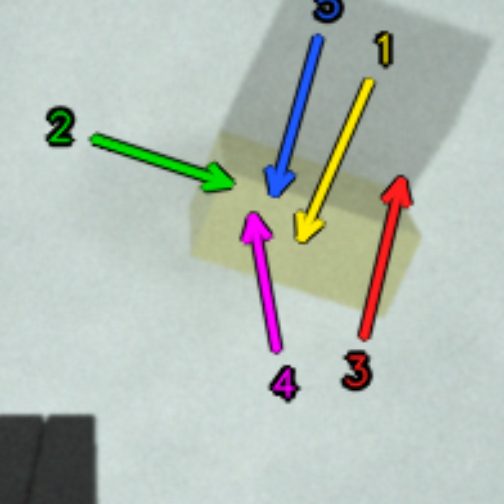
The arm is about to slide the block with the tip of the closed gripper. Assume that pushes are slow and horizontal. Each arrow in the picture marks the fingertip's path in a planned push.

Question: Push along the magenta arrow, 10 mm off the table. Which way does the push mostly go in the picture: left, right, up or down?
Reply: up

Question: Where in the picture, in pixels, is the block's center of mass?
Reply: (298, 220)

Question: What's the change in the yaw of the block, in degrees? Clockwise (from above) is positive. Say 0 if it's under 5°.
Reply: 23
